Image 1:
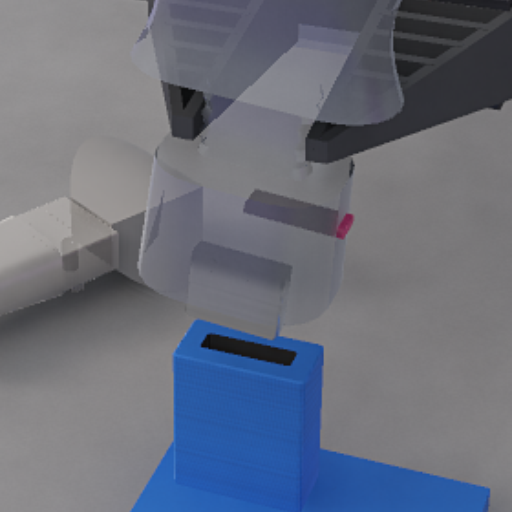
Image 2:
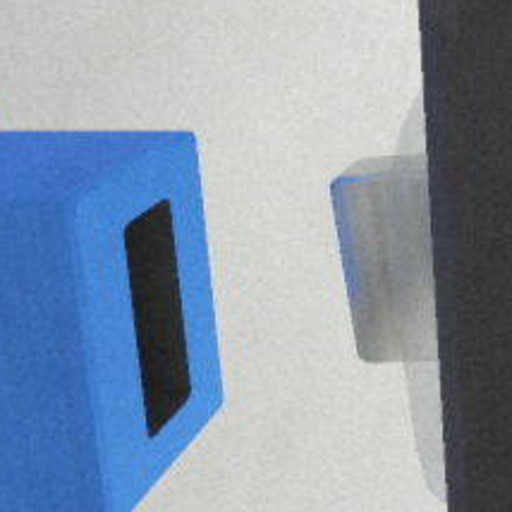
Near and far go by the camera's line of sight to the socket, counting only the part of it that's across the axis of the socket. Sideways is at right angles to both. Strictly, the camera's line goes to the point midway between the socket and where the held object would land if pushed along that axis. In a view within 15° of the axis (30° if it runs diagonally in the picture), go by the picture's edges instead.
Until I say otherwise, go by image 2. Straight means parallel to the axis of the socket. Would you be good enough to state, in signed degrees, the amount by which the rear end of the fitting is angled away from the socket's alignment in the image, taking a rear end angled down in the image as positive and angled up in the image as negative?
-3°

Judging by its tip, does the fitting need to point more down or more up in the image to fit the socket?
up

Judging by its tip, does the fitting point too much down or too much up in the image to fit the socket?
down

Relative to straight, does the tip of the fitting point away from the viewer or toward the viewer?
away

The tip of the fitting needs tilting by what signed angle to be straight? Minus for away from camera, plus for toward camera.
+5°

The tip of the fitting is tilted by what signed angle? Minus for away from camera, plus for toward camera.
-5°

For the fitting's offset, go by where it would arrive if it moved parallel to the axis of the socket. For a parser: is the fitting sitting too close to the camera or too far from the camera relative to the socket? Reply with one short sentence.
It is too far from the camera.

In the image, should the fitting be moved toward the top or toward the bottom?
Bottom

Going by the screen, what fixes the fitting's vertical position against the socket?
Bring it lower

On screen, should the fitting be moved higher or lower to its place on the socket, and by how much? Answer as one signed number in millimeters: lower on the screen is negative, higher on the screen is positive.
-4.8 mm
